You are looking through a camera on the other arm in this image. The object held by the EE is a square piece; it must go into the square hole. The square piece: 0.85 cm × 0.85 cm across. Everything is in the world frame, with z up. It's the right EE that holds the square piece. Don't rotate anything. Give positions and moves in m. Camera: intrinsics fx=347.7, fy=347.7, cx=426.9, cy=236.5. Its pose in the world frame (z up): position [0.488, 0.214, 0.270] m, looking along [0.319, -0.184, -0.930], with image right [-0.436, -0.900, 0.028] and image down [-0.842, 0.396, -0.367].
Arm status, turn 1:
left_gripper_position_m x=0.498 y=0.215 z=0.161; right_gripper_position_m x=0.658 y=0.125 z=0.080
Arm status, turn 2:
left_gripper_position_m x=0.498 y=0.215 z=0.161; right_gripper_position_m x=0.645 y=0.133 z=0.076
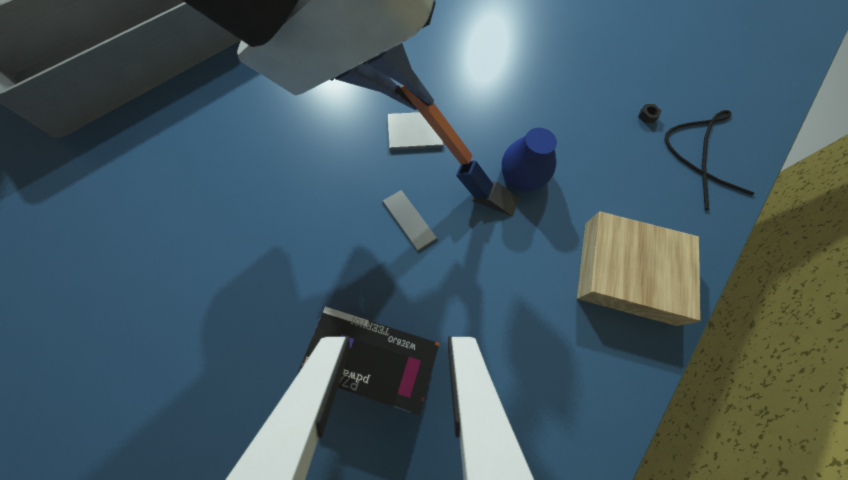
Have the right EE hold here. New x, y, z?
x=0.645 y=0.133 z=0.076
